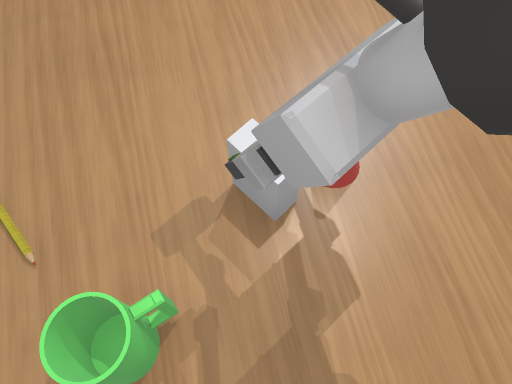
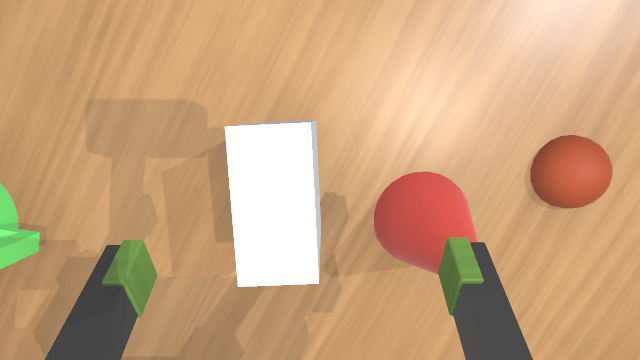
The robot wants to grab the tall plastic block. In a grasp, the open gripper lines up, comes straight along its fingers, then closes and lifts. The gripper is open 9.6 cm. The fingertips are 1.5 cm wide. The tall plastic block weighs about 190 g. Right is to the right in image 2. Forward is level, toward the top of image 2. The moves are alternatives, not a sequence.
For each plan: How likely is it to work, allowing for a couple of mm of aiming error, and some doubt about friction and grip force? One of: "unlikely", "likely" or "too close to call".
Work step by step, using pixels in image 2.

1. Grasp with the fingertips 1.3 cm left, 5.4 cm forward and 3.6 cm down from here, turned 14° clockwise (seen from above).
Open fingertips: (150, 66) and (386, 121)
Their height above the table: 9.0 cm
Way in: clear.
The fingers overlap it by 0.8 cm from their tips.
They meet a corner or a slope.
That's too steep for friction to hold.
Answer: unlikely

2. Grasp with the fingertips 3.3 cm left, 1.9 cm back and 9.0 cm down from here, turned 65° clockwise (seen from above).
Open fingertips: (208, 156) and (286, 307)
Their height above the table: 3.6 cm
Way in: clear.
The fingers overlap it by 0.7 cm from their tips.
They only catch its edge, so the first finger pushes it aside.
Answer: unlikely

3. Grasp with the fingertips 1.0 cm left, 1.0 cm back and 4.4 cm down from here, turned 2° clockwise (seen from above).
Open fingertips: (171, 242) and (388, 246)
Their height above the table: 8.2 cm
Way in: clear.
The fingers overlap it by 1.7 cm from their tips.
Width at the pads: 3.5 cm
Once gripped, the pads press on it head-on.
Weight: about 190 g
Center of mass: (284, 187)
The pads can hold that.
Answer: likely

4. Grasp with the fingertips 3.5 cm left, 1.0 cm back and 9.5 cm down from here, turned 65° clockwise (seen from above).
Open fingertips: (206, 138) and (283, 288)
Their height above the table: 3.2 cm
Way in: clear.
The fingers overlap it by 1.1 cm from their tips.
They meet a corner or a slope.
That's too steep for friction to hold.
Answer: unlikely

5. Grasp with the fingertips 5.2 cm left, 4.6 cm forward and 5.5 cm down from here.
Open fingertips: (81, 117) and (295, 114)
Their height above the table: 7.1 cm
Way in: a finger hits the tall plastic block at (306, 170).
Answer: unlikely

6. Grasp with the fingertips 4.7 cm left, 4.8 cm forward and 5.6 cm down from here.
Open fingertips: (91, 113) and (305, 110)
Their height above the table: 7.1 cm
Way in: a finger hits the tall plastic block at (313, 168).
Answer: unlikely
